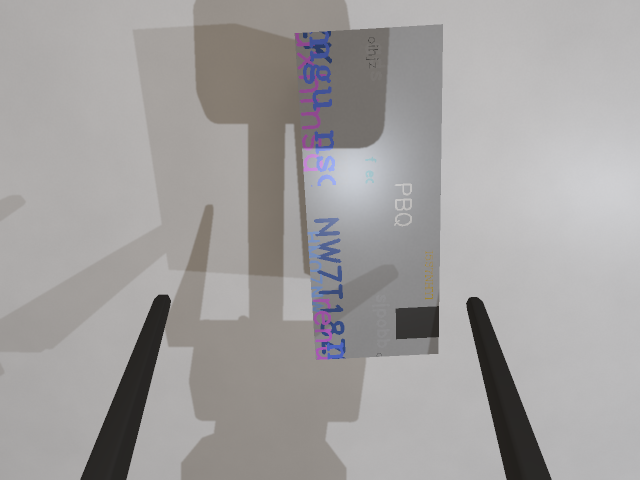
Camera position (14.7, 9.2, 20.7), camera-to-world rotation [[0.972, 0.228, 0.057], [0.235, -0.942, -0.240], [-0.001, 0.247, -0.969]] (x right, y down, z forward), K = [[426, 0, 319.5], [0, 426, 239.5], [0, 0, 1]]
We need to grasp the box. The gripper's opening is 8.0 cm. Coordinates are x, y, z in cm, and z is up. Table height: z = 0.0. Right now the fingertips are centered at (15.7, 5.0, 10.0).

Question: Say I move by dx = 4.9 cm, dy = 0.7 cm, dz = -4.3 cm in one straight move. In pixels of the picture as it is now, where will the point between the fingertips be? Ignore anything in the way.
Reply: (452, 266)

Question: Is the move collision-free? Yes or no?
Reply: No
